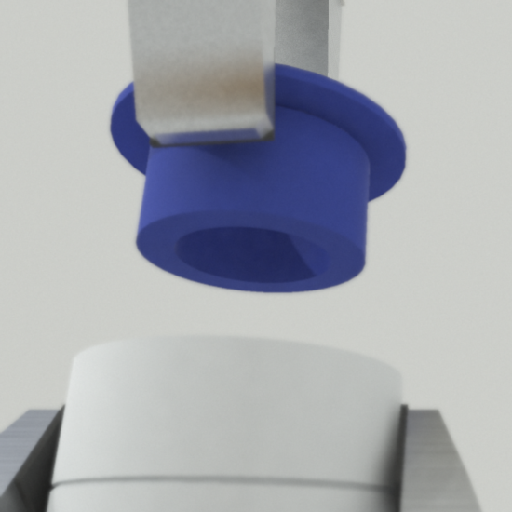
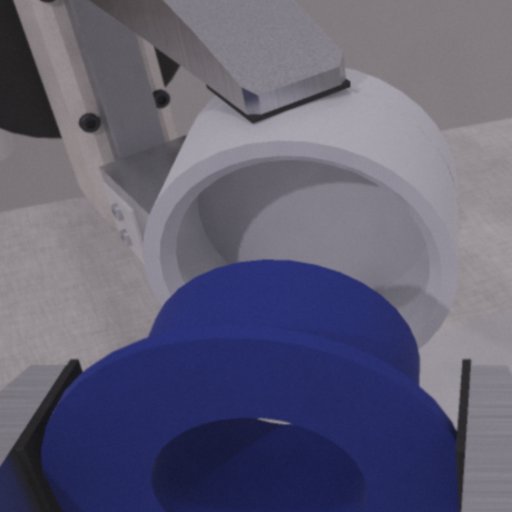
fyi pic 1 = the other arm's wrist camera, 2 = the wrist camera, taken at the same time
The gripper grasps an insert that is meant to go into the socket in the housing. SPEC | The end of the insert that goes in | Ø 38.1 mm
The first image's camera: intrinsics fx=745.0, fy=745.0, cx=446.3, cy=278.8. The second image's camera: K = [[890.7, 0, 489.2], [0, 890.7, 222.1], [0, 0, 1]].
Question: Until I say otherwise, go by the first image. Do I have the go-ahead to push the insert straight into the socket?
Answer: Yes. It's lined up and straight, so slide it straight in.
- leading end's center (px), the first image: [254, 257]
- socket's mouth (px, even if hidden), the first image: [246, 377]
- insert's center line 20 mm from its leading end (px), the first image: [264, 154]
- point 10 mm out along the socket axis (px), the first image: [252, 317]
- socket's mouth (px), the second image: [302, 273]
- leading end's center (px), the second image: [287, 363]
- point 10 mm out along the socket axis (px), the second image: [293, 315]
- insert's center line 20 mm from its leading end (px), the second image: [262, 478]
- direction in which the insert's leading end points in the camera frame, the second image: [-0.03, -0.59, 0.81]
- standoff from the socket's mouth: 21 mm
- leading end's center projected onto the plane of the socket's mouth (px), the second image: [307, 269]
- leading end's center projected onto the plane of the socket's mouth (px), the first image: [243, 378]
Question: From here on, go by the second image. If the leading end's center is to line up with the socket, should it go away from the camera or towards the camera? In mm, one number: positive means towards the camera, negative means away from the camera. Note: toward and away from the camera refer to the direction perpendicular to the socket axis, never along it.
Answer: -1
